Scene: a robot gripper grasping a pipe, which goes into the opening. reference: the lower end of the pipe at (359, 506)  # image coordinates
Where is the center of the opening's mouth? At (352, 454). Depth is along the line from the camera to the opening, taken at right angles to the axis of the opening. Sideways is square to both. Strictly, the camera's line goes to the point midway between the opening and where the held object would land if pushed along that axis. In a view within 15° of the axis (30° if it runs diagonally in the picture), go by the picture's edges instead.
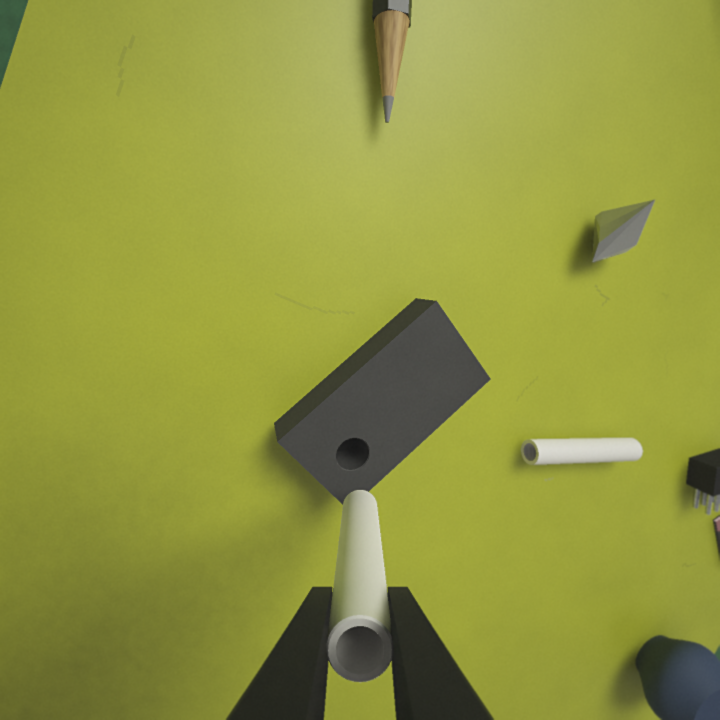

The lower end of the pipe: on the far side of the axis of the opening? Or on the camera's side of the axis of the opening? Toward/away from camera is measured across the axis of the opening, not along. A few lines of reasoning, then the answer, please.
Tip at (359, 506), opening at (352, 454)
Gap along the axis ≈ 10.8 mm
Pushed straight in, it lands at (349, 486)
Its miss has a component of 25.8 px away from the camera
Scale that way ≈ 3.0 px/mm
Offset = 25.8 / 3.0 = 8.6 mm
So: Far side
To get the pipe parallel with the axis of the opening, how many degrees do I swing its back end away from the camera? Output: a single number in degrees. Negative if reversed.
18
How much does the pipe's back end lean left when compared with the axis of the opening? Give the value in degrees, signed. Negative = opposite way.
9
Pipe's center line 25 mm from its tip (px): (359, 554)
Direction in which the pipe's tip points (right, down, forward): [0.00, 0.00, 1.00]
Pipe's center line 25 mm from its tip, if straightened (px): (393, 575)
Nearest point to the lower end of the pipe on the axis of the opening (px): (363, 472)
